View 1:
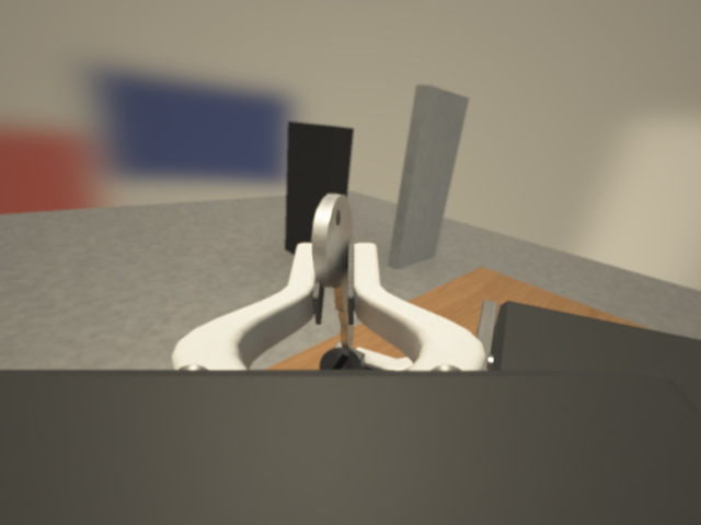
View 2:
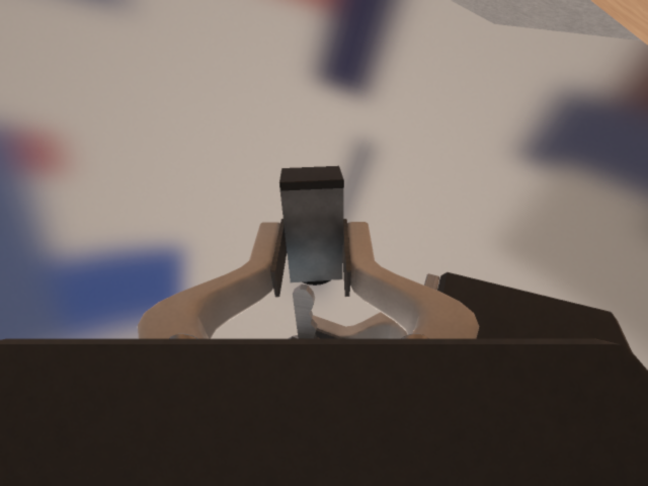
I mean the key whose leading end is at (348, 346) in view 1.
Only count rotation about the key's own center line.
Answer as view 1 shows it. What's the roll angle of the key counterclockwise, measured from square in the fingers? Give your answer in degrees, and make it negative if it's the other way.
-13
